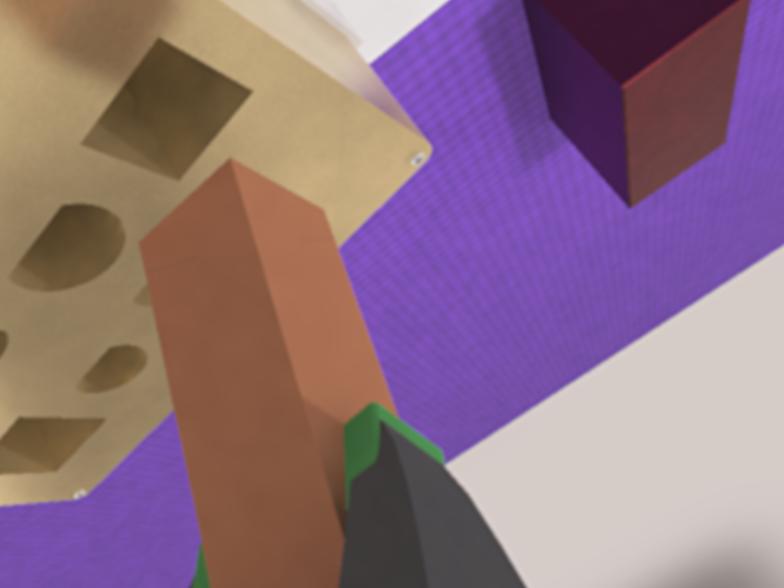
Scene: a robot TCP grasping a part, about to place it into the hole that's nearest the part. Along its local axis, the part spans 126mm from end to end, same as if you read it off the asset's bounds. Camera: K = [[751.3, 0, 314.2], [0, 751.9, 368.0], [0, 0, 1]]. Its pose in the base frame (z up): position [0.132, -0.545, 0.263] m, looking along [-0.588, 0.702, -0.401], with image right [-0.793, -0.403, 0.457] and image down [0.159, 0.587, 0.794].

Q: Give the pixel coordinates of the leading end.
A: (233, 225)

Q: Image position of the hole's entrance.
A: (169, 117)

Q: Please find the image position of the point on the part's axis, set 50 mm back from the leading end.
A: (294, 439)

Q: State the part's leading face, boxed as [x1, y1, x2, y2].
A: [138, 157, 324, 280]

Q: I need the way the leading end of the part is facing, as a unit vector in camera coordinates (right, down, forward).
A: [-0.27, -0.86, 0.44]

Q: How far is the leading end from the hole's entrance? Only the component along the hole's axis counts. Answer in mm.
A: 34.3 mm

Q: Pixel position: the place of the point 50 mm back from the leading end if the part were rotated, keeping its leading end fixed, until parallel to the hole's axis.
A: (346, 421)

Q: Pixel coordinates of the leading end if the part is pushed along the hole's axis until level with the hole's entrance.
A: (171, 117)

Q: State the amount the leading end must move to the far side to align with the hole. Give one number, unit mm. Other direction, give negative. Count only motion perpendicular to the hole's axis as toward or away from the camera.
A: -0.3

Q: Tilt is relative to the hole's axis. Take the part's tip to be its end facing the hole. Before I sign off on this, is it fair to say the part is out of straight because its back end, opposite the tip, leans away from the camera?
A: No

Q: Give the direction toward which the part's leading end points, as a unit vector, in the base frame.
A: [-0.18, -0.08, -0.98]

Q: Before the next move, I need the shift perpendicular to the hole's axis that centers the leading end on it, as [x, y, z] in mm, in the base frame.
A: [0.4, 0.0, 0.0]
